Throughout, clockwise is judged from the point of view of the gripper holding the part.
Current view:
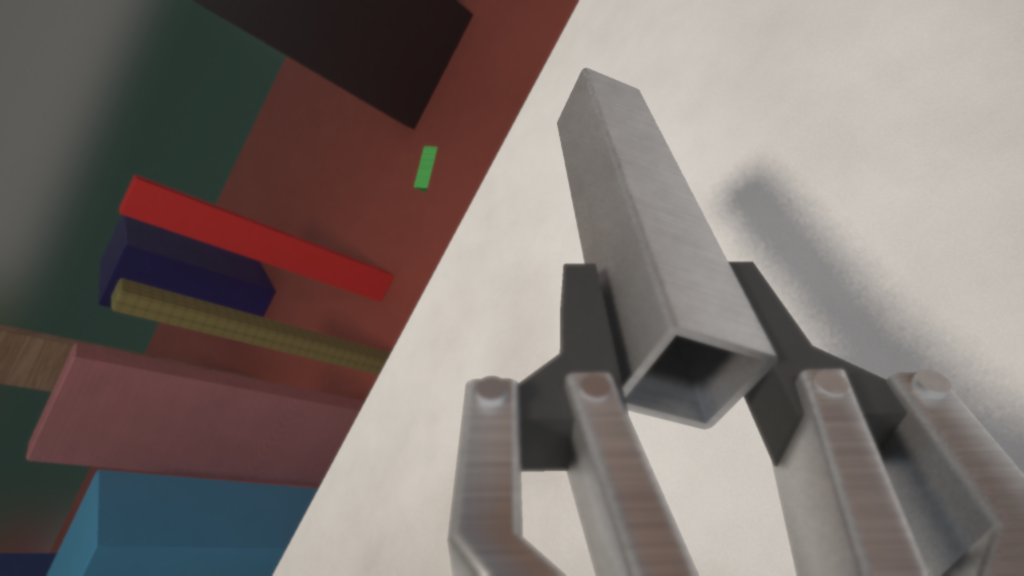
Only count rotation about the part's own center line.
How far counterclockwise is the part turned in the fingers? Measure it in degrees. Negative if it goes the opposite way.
-22
